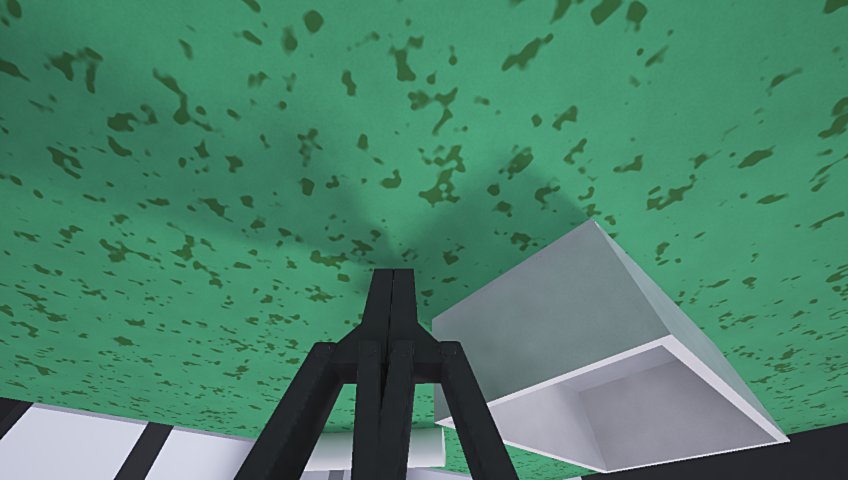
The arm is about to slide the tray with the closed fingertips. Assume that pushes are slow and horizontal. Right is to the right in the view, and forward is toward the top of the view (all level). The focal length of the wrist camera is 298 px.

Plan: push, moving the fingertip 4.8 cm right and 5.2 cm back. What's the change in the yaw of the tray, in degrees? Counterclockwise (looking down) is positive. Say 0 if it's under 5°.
13
